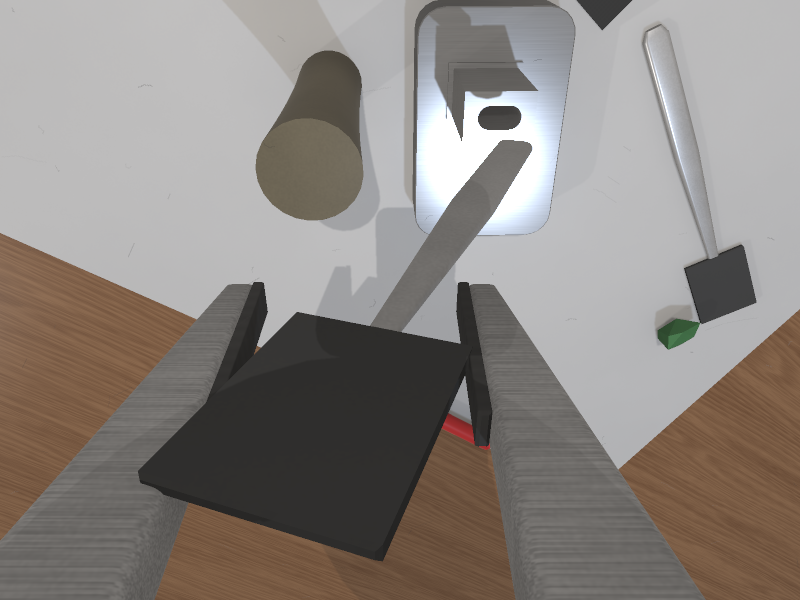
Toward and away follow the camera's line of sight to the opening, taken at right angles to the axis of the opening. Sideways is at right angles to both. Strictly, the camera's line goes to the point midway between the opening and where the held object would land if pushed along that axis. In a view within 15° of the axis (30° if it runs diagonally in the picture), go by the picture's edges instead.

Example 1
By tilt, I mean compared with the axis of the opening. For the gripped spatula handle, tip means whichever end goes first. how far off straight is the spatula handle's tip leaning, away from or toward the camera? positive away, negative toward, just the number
+15.7°
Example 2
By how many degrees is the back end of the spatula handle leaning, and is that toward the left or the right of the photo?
15.5°, toward the left.
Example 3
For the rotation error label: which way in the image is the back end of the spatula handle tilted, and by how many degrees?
Left, 15.5°
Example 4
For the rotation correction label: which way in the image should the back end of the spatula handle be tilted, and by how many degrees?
Right, 15.5°
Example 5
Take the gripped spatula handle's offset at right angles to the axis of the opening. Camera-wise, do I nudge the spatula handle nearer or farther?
nearer
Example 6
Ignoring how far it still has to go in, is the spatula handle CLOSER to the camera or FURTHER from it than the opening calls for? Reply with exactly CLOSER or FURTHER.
FURTHER
